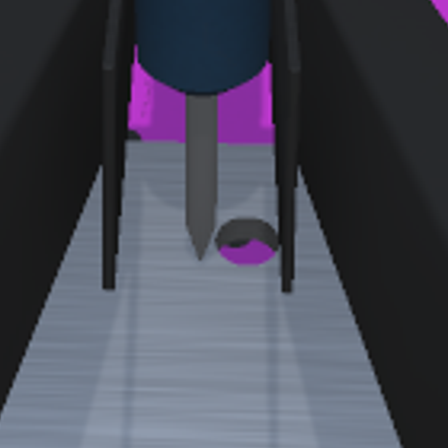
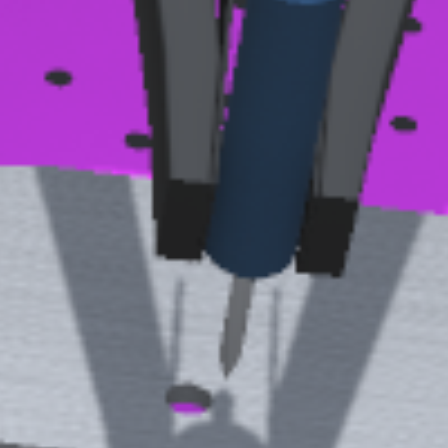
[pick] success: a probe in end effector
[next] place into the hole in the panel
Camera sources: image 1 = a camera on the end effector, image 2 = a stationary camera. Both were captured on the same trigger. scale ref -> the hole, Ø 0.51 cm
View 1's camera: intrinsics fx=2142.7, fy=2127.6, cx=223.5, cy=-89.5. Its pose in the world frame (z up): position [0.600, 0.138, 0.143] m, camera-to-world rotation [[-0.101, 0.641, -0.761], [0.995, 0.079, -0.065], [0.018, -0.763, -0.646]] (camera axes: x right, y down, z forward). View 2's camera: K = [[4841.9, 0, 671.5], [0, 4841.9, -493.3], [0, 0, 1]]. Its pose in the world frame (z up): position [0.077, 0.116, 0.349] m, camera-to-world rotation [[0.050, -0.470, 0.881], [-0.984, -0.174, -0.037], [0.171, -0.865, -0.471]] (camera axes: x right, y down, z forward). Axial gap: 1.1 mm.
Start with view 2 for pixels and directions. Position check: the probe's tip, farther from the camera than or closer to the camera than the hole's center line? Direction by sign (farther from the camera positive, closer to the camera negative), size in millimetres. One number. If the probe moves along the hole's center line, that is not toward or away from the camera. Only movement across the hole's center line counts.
3.1
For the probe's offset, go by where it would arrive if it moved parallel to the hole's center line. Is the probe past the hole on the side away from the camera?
Yes
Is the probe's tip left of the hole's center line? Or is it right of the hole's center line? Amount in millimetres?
right, 3.5 mm
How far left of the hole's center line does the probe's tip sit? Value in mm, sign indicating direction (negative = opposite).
-3.5
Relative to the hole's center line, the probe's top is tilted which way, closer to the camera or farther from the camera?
closer
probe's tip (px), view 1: (200,258)
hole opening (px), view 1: (247,241)
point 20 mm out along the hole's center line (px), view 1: (254,61)
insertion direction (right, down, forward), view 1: [-0.02, 0.76, 0.65]
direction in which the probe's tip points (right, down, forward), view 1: [-0.01, 0.84, 0.54]
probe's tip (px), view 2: (225,377)
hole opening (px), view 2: (189,399)
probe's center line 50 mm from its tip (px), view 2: (288,39)
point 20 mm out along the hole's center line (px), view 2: (212,251)
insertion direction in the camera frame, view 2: [-0.17, 0.87, 0.47]
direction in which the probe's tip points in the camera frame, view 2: [-0.18, 0.79, 0.58]
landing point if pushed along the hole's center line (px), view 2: (224,385)
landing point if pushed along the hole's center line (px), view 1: (200,268)
